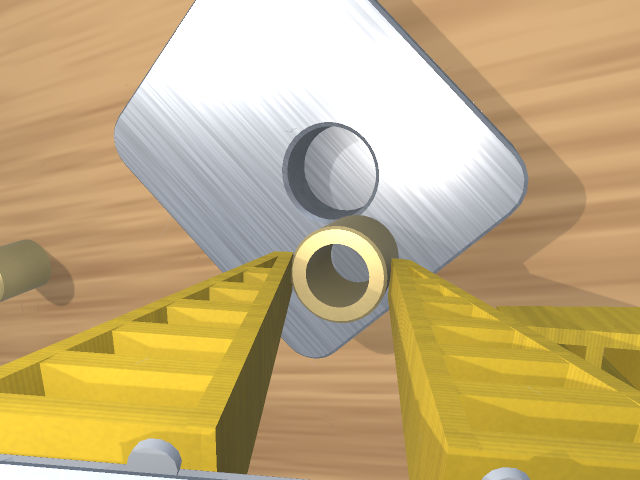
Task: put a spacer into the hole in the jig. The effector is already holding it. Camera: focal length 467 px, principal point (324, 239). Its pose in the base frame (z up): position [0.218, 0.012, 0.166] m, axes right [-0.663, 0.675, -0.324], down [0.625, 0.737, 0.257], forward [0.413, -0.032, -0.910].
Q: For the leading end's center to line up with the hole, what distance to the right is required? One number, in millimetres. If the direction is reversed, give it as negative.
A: -10

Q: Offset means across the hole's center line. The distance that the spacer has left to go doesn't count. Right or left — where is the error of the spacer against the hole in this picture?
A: Right

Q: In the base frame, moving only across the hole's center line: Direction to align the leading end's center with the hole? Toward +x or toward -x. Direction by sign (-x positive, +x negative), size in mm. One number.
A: 9

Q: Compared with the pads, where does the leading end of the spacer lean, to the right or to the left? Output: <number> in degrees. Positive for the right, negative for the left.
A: 12

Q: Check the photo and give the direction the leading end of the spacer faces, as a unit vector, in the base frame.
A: [0.12, 0.03, -0.99]

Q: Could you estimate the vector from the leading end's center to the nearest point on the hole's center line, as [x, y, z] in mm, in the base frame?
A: [-9.3, -23.6, 0.0]

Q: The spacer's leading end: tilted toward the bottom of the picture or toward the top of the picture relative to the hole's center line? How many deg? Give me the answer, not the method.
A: down, 6°

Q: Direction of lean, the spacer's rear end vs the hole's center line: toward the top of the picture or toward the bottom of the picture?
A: up

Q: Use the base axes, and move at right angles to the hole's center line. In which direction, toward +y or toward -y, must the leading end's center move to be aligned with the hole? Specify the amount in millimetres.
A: -y, 24 mm

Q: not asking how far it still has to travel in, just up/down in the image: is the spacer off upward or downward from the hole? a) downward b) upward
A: a

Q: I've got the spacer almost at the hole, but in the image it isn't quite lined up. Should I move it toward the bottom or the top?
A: top

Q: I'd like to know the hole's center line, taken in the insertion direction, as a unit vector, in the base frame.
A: [0.00, 0.00, -1.00]

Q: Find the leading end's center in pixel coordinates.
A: (357, 256)

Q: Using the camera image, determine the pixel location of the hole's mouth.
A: (328, 174)

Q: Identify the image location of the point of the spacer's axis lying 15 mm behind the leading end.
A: (346, 266)

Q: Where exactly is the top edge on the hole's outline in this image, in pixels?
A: (329, 126)

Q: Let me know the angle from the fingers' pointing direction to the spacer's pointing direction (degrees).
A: 15°

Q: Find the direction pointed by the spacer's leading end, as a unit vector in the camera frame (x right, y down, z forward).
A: [0.26, -0.16, 0.95]

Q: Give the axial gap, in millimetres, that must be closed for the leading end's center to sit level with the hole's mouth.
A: 4 mm

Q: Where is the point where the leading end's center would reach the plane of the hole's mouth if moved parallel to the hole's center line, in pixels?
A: (360, 252)

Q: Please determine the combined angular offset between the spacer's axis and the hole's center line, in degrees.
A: 7°
